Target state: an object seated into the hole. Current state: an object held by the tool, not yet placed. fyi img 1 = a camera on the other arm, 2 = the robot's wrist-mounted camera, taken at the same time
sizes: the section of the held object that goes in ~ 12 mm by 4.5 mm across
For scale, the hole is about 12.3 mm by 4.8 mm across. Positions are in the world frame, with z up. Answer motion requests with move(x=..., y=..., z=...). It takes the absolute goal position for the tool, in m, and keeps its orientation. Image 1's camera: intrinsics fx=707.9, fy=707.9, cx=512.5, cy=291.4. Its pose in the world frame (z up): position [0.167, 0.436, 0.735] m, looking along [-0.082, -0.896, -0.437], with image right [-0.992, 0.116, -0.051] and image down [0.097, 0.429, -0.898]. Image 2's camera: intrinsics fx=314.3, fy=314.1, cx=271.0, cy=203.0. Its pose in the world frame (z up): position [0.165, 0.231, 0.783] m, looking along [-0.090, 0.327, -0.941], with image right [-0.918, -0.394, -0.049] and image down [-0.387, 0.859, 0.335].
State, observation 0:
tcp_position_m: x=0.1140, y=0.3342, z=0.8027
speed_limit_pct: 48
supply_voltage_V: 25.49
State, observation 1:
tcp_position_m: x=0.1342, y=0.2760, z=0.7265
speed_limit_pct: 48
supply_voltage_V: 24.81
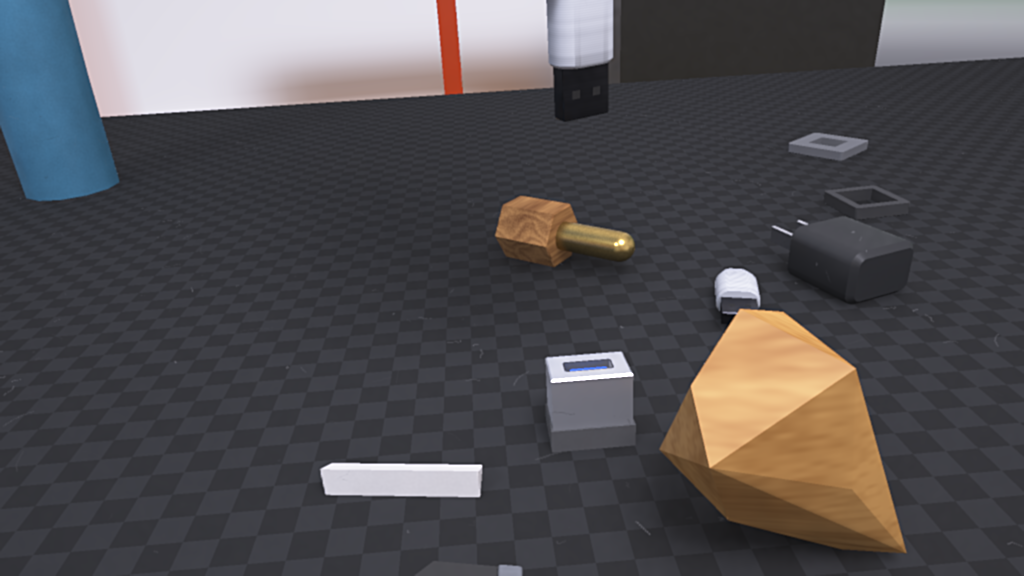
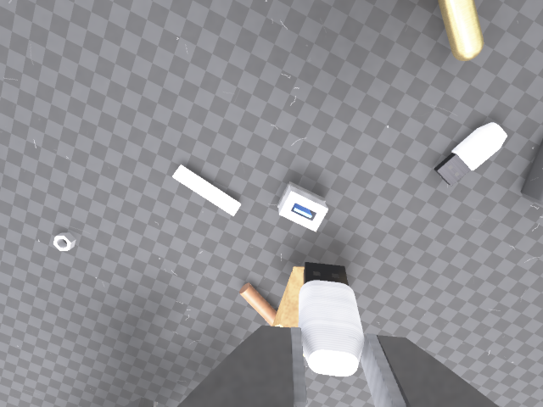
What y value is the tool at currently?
0.2760
